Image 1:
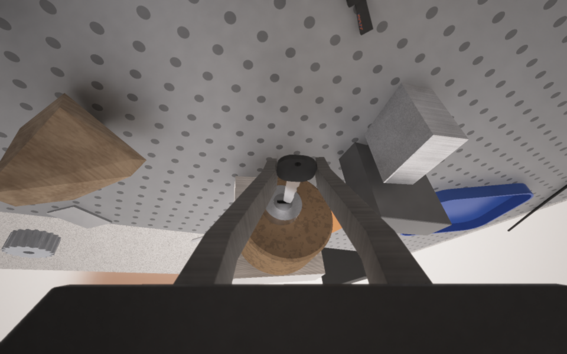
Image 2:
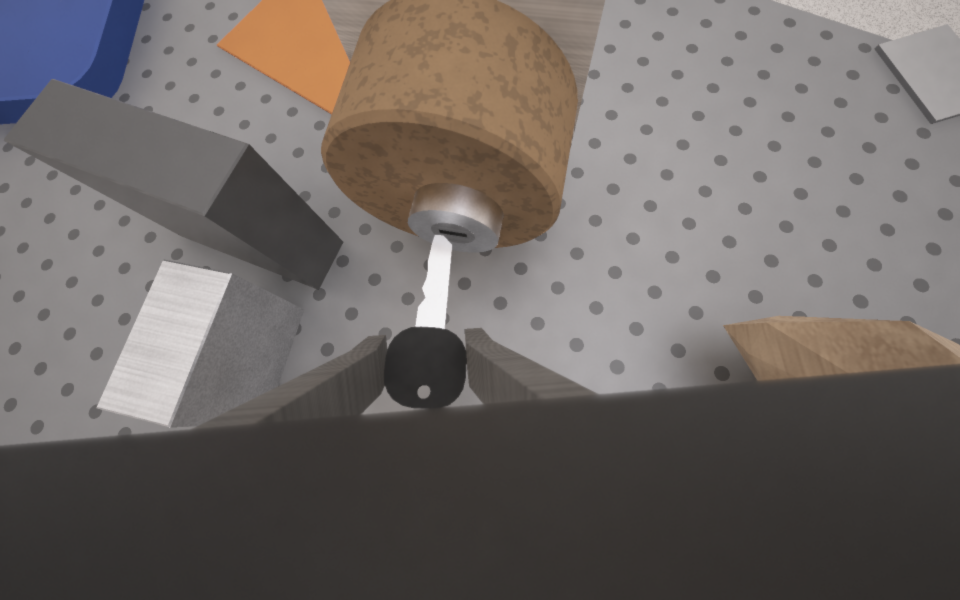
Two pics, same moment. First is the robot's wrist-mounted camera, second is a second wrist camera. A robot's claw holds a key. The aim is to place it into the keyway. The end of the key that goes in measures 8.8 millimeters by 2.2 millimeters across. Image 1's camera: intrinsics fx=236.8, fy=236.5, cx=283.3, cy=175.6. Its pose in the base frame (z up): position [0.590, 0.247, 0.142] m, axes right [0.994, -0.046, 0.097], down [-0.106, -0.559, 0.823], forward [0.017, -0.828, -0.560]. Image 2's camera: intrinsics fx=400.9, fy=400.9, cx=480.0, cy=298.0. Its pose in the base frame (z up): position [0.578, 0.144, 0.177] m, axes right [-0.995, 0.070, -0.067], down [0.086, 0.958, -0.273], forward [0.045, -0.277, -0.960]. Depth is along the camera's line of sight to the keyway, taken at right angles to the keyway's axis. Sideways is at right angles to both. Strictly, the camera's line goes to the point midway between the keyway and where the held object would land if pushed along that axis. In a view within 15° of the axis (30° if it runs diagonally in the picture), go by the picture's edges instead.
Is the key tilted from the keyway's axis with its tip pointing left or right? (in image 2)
Left

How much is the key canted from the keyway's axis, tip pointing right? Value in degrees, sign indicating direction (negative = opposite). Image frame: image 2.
-8

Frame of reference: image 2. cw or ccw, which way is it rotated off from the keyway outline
cw

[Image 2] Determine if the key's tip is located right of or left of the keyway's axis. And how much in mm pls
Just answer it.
4.1 mm left

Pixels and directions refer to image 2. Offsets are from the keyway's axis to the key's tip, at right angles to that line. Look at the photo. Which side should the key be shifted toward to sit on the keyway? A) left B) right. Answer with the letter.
B

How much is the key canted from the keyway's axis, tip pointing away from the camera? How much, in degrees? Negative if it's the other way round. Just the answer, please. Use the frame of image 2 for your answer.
3
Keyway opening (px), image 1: (283, 201)
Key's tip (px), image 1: (288, 201)
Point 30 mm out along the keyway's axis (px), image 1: (292, 180)
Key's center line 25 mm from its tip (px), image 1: (292, 184)
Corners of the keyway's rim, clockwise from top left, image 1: (276, 200), (288, 200), (289, 203), (277, 203)
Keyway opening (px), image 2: (453, 233)
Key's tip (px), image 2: (439, 236)
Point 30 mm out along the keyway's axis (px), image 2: (432, 320)
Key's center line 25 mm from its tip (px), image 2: (431, 310)
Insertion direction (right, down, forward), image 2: [0.20, -0.95, 0.26]
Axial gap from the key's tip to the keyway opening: 2.2 mm
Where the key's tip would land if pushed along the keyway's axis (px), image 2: (440, 230)
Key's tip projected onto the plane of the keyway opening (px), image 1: (288, 202)
